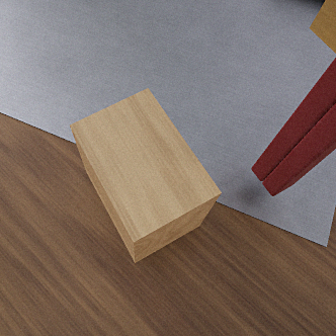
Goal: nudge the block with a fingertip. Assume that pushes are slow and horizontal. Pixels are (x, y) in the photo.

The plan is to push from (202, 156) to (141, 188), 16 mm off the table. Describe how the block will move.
It slides along with almost no turn.
